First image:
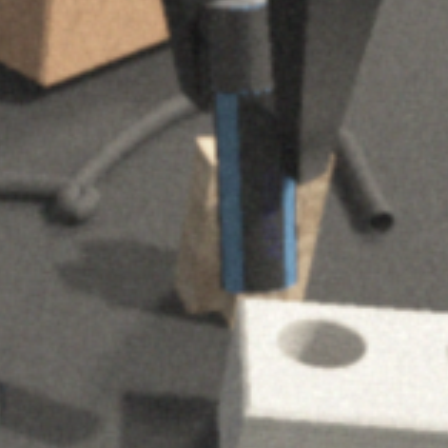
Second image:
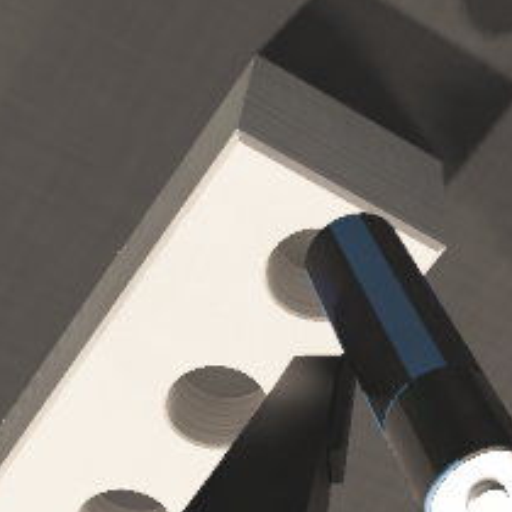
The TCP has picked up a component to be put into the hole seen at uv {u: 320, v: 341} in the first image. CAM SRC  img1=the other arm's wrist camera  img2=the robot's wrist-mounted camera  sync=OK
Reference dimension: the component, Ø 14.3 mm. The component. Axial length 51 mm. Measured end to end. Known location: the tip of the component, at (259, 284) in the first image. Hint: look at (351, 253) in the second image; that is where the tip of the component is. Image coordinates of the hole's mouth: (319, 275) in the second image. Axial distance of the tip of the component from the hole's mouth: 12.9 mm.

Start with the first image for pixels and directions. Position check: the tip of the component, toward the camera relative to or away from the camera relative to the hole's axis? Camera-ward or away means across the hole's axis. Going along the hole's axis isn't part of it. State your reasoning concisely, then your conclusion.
The first image: tip at (259, 284), hole at (320, 341)
The second image: tip at (351, 253), hole at (319, 275)
Let g be the gap along the axis, d the offset away from the first image's camera, and s the offset to the right in the first image
s ≈ -13.4 mm
In the first image it looks 8.2 mm out along the axis: 0.84 g + 0.54 d + 0.01 s = 8.2
In the second image it looks 4.3 mm across the axis (right is positive): 0.8 d - 0.6 s = 4.3
Solving: g = 12.9 mm, d = -4.7 mm
=> Toward
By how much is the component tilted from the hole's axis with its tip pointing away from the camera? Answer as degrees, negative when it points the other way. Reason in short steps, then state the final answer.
If it were straight, the component would be seen about 59° from end-on
It's seen about 74° from end-on
Its tail end leans 74 - 59 = 15° away from the camera, so its tip points toward the camera
=> -15
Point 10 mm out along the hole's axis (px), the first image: (330, 296)
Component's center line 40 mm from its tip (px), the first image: (252, 60)
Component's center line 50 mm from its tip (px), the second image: (485, 497)
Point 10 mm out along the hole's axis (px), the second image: (315, 314)
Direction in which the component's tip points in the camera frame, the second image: [-0.36, -0.40, 0.84]
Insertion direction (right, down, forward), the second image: [-0.03, -0.42, 0.91]
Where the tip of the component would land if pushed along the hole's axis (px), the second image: (355, 205)
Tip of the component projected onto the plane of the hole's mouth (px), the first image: (247, 342)
